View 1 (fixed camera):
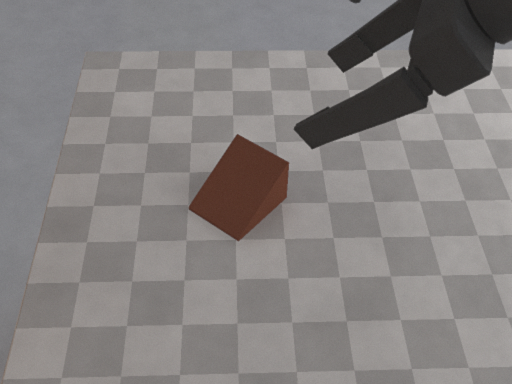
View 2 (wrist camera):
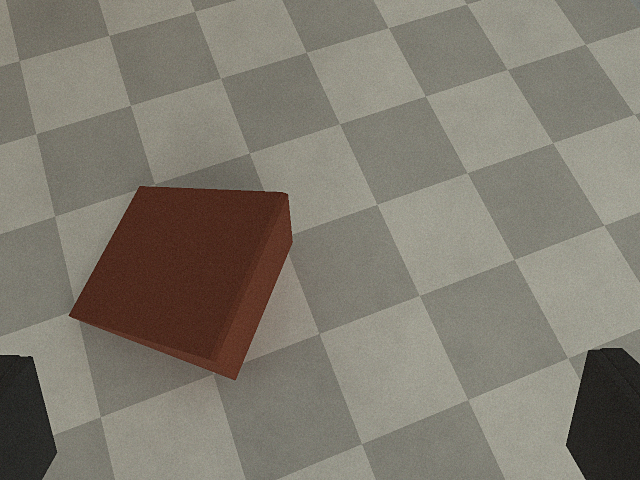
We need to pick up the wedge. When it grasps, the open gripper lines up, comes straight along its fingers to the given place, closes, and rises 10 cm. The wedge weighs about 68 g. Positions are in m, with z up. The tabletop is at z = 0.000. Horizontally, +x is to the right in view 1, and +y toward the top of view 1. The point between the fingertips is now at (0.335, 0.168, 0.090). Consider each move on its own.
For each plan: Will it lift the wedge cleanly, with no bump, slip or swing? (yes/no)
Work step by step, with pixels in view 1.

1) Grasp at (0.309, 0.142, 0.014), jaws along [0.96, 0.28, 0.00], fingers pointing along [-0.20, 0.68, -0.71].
Open fingertips: (228, 201) and (336, 180)
Their height above the table: 0.014 m
Way in: a finger hits the wedge at (231, 214).
Answer: no

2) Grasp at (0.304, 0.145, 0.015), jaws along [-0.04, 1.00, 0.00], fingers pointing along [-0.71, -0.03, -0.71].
Open fingertips: (273, 149) and (280, 229)
Their height above the table: 0.015 m
Way in: clear.
The fingers overlap it by 0.022 m from their tips.
They meet a corner or a slope.
That's too steep for friction to hold.
Answer: no
